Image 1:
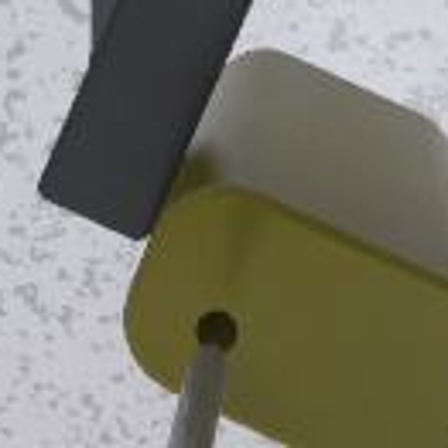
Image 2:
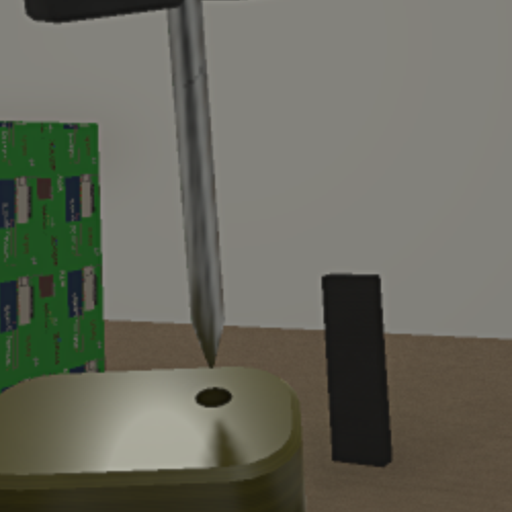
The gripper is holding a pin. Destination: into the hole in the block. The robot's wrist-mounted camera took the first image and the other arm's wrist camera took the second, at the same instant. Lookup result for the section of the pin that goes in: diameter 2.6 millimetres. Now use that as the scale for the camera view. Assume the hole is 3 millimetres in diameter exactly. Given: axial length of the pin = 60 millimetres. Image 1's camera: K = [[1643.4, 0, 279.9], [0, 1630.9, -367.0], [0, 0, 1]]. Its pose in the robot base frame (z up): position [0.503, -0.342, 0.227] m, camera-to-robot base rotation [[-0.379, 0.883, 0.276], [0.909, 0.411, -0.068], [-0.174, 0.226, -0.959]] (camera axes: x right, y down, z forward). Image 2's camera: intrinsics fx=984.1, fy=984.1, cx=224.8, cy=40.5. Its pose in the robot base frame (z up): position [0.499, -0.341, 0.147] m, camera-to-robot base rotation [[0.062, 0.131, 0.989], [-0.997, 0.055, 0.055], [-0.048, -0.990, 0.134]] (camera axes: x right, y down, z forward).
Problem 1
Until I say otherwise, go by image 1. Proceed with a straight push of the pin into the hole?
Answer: Yes. It's lined up and straight, so slide it straight in.
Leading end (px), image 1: (213, 345)
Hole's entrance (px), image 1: (216, 331)
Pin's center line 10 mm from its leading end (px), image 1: (199, 404)
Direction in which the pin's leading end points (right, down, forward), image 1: [0.04, 0.07, 1.00]
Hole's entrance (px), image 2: (213, 397)
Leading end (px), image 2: (211, 367)
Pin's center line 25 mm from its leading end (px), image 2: (188, 57)
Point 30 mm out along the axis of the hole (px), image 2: (186, 24)
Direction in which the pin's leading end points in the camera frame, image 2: [0.07, 0.98, 0.19]
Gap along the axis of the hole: 2.6 mm
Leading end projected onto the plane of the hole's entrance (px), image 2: (213, 397)
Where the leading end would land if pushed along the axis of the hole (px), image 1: (216, 331)
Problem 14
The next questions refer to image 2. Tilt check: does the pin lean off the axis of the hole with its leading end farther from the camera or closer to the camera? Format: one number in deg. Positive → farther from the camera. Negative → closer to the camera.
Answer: 0
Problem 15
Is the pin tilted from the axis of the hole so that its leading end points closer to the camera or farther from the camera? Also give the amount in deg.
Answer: 0°
